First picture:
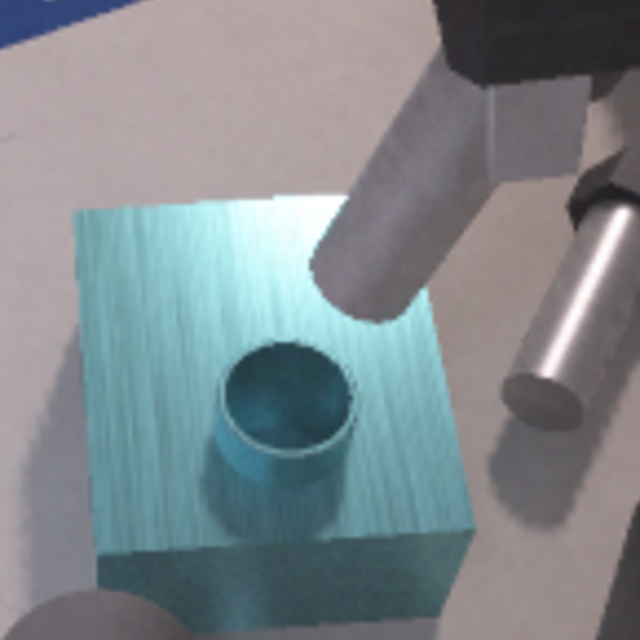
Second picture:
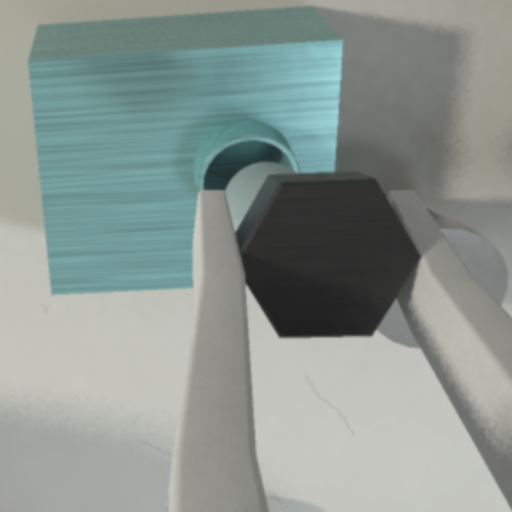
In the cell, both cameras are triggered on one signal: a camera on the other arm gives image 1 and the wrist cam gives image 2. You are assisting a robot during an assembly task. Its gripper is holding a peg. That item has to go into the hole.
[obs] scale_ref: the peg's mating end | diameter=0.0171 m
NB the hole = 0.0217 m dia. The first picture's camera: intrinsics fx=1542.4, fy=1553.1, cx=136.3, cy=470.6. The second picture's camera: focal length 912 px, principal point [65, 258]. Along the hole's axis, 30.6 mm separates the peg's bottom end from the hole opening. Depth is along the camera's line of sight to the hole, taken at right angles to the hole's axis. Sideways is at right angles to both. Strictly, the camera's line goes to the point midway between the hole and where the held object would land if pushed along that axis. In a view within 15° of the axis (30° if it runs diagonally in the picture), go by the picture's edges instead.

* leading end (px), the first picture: [361, 277]
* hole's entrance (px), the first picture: [288, 395]
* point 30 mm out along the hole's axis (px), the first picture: [305, 288]
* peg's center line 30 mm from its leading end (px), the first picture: [451, 144]
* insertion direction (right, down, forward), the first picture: [0.00, 0.50, 0.87]
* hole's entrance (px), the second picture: [249, 183]
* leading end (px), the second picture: [265, 203]
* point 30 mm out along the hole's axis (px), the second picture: [268, 239]
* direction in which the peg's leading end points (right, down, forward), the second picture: [0.07, -0.19, 0.98]
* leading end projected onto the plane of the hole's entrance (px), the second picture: [245, 149]
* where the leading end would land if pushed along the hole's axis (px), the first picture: [337, 387]
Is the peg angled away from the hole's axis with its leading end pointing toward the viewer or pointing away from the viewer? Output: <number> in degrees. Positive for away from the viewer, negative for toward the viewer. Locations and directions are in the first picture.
-5
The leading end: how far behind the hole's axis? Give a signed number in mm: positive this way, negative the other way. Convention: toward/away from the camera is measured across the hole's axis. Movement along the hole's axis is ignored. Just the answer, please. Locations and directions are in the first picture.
3
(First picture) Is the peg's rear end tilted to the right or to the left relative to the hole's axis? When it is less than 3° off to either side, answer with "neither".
right
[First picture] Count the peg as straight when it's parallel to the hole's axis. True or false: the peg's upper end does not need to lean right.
true
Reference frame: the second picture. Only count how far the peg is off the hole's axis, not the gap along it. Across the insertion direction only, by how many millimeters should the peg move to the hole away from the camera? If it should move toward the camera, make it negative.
+9 mm
